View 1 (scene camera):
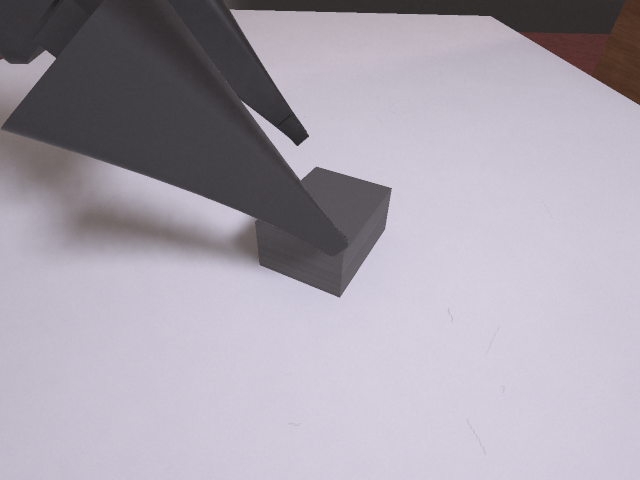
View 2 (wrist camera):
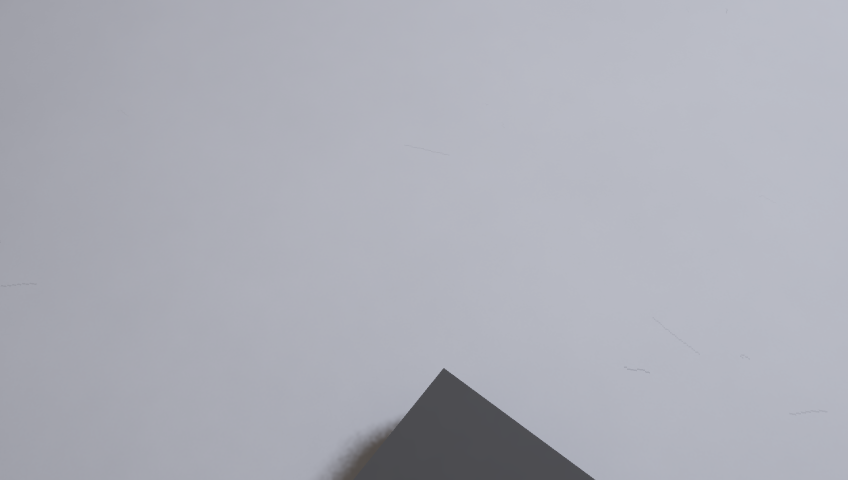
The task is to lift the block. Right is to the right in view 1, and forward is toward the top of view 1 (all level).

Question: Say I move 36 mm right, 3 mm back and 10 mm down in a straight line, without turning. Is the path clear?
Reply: Yes
